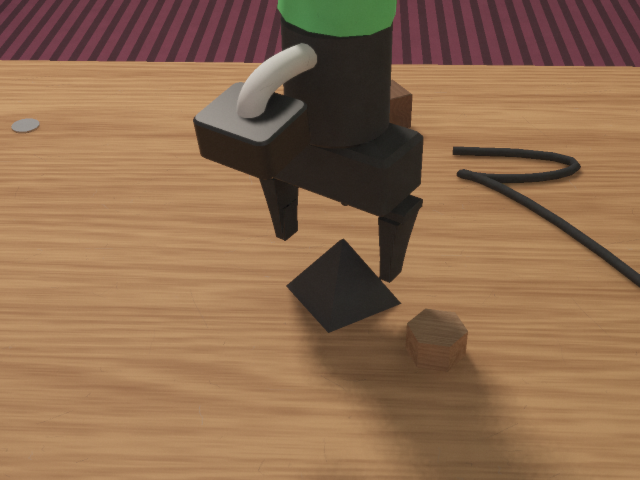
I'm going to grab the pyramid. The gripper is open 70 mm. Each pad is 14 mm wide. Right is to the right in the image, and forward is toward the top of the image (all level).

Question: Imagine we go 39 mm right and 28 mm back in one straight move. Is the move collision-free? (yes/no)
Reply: no
